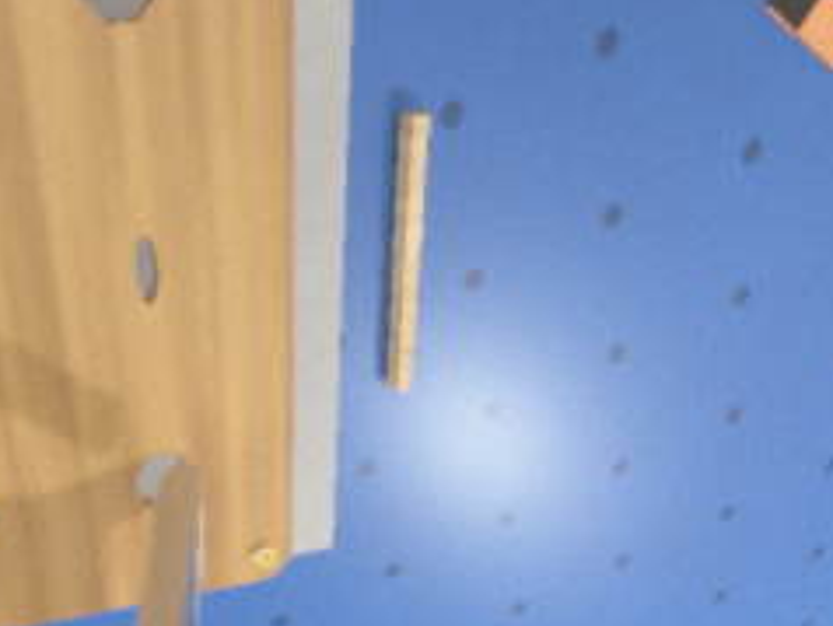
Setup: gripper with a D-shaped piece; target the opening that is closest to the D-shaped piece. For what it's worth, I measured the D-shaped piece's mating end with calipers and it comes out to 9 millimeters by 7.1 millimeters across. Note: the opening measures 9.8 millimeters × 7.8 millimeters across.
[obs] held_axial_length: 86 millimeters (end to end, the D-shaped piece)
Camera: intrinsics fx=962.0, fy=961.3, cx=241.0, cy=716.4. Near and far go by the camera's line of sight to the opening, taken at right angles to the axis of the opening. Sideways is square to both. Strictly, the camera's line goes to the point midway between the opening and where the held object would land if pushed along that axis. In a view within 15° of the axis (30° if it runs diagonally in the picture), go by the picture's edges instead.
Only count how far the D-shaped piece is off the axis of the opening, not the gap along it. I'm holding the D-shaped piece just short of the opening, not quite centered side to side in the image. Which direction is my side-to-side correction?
Leftward.

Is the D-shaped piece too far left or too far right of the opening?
right

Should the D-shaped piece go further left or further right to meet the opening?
left

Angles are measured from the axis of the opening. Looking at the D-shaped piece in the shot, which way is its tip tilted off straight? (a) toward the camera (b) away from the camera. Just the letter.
b

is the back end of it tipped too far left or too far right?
left

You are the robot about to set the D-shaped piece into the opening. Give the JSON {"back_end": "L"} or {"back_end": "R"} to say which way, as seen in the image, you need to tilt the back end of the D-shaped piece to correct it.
{"back_end": "R"}

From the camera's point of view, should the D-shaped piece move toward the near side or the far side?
Toward the far side.

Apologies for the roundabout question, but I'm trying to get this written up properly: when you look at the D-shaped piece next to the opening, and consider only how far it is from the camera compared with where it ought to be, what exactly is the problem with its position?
It's too close to the camera
